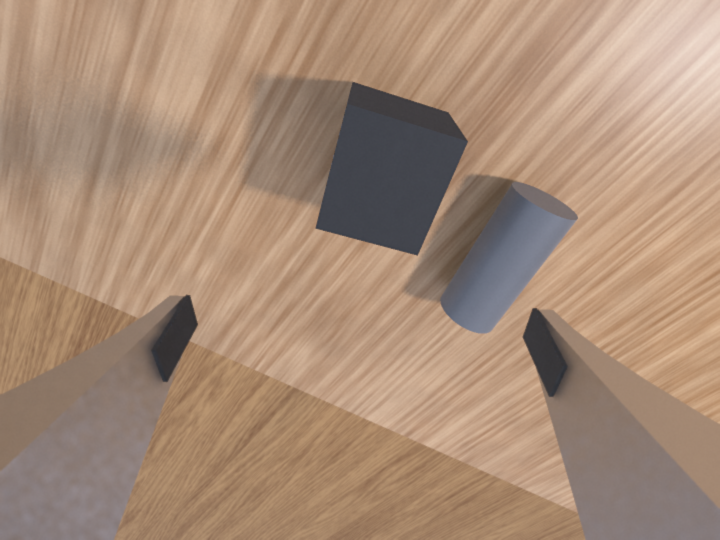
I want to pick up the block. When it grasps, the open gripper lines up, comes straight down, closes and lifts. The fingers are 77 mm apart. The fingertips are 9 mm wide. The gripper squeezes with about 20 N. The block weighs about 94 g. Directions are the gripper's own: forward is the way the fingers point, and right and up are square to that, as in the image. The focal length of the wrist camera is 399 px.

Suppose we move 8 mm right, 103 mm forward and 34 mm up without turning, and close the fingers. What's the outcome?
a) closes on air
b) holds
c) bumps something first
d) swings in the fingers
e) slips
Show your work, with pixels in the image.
Open fingertips: [292, 77] and [486, 84]
Their height above the table: 18 mm
Way in: clear.
The fingers overlap it by 26 mm from their tips.
They meet a corner or a slope.
That's too steep for friction to hold.
Answer: e
